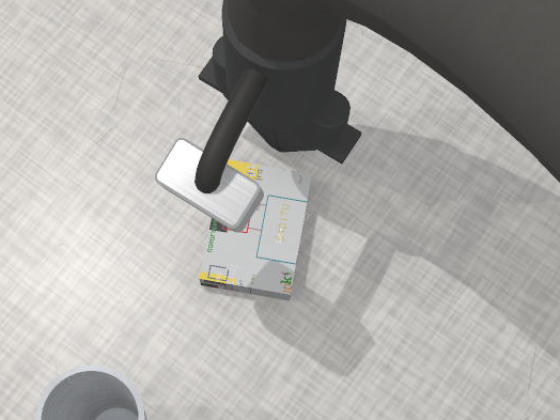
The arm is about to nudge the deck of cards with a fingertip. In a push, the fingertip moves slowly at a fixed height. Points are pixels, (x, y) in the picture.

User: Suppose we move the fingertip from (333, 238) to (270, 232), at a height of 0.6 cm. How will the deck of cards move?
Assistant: It slides along with almost no turn.
